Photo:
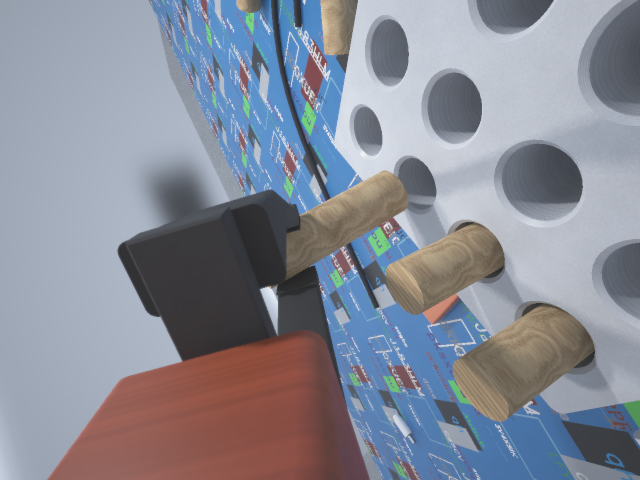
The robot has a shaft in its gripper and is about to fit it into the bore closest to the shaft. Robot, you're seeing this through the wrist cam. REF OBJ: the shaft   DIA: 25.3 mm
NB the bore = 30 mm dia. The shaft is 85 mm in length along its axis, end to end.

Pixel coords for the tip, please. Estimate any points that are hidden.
x=391, y=191
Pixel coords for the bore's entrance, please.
x=413, y=185
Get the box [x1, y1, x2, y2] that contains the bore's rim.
[395, 159, 433, 211]
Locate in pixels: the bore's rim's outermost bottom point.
x=423, y=210
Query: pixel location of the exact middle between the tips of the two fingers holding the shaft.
x=289, y=247
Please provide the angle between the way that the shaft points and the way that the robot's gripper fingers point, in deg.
68°
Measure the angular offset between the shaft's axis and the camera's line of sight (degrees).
59°
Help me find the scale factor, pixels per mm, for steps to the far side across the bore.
1.2
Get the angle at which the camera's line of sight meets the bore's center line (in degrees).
52°
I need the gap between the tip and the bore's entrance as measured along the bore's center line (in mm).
11 mm
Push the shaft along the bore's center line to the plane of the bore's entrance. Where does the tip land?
x=407, y=185
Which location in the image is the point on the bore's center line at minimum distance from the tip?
x=397, y=192
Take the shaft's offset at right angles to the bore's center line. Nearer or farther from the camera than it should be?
farther
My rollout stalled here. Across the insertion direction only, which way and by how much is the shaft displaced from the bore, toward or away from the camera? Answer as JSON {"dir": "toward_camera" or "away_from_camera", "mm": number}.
{"dir": "away_from_camera", "mm": 5}
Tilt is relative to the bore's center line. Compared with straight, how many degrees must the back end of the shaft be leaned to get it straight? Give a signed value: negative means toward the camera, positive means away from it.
-3°
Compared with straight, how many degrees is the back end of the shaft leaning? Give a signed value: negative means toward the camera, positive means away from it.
+3°
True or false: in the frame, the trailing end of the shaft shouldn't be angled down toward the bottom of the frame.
True
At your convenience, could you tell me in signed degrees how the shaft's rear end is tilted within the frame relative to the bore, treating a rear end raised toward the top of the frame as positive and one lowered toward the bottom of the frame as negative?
-6°
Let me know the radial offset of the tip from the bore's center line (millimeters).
5 mm
